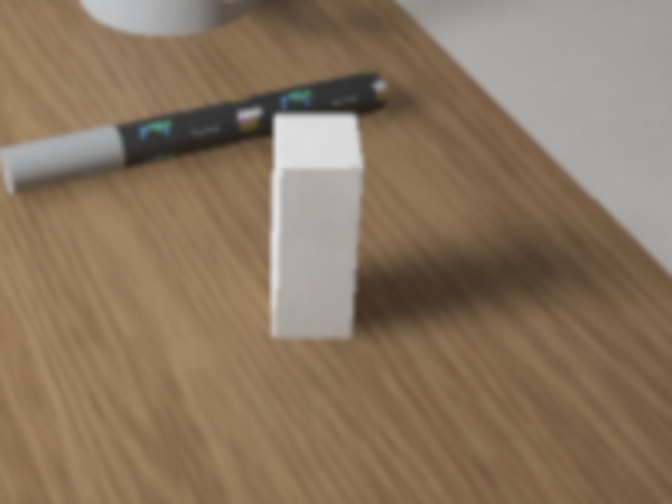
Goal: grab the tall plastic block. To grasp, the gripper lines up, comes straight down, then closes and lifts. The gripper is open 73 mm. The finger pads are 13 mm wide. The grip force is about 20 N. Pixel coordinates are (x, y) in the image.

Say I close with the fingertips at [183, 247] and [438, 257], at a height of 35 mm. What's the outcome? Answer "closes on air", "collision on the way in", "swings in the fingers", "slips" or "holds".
holds
